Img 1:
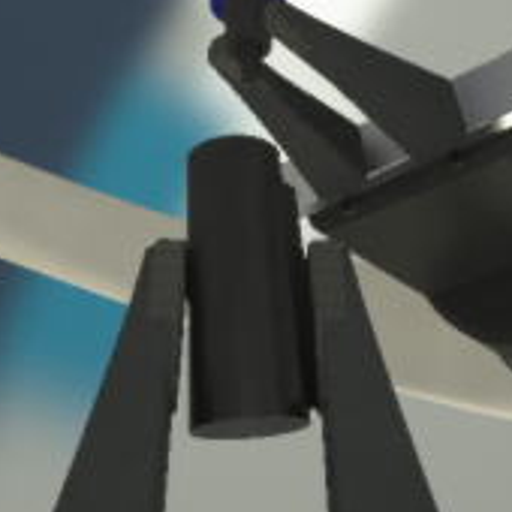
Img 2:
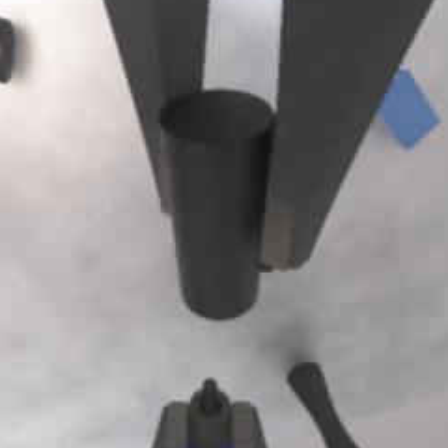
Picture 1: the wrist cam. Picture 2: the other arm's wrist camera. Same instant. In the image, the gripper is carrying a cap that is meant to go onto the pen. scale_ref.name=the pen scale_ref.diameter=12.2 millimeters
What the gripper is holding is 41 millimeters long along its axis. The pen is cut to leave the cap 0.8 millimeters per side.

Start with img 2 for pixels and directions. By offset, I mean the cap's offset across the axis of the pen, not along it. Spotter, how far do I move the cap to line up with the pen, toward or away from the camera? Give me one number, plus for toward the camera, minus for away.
+8.0 mm

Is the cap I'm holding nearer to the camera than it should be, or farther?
It's farther than it should be.

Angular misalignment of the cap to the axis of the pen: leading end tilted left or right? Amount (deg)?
right, 1.7°

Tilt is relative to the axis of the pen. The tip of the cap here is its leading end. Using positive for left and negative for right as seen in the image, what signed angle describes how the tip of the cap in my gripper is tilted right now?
-1.7°

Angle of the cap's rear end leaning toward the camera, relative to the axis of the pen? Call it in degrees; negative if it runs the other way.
6.5

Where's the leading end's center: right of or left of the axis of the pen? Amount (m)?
right, 0.0019 m

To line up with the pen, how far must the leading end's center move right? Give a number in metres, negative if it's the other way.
-0.0019
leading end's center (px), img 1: (233, 157)
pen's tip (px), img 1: (249, 79)
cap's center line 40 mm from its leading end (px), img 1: (249, 419)
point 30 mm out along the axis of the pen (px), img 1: (254, 206)
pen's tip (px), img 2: (209, 384)
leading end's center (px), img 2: (219, 288)
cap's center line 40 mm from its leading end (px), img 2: (216, 120)
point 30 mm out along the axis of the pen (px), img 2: (210, 297)
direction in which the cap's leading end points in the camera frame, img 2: [0.04, 0.71, 0.70]
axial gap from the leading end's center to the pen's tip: 0.0244 m
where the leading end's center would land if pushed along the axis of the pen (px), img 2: (218, 356)
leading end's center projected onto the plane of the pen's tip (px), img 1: (232, 57)

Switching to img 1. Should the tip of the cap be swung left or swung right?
It should be swung right.

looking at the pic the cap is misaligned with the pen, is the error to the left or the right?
to the left

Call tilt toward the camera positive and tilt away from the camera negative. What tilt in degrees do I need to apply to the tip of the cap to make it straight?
-6.1°
